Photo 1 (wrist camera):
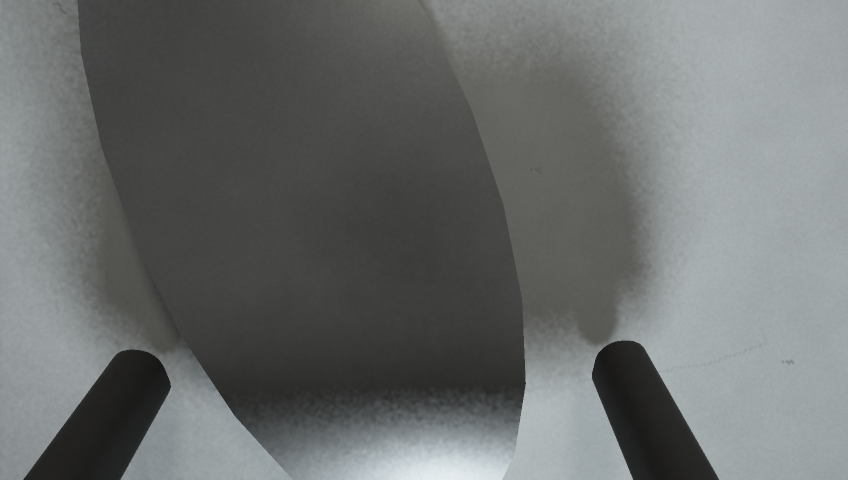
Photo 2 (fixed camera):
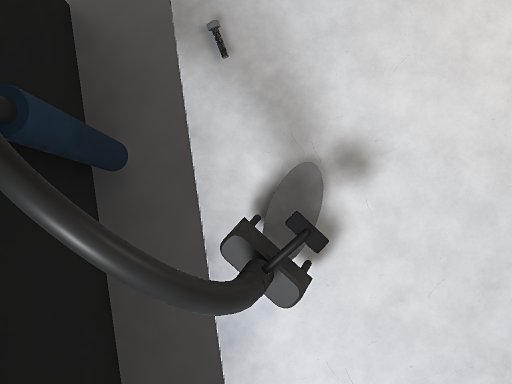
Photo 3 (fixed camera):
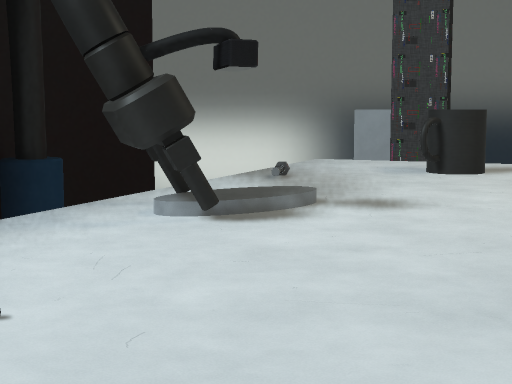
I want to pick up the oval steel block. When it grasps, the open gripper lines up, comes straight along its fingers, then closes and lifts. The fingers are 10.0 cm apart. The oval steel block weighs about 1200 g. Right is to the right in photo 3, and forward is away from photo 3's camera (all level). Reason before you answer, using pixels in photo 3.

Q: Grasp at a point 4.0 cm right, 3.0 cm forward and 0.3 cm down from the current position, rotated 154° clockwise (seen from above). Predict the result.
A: Open fingertips: (209, 193) and (278, 203)
Their height above the table: 0.8 cm
Way in: clear.
The fingers overlap it by 1.0 cm from their tips.
Width at the pads: 8.2 cm
Once gripped, the pads press on it head-on.
Weight: about 1200 g
Center of mass: (240, 199)
The pads can hold that.
Answer: It's held firmly, and lifts cleanly.
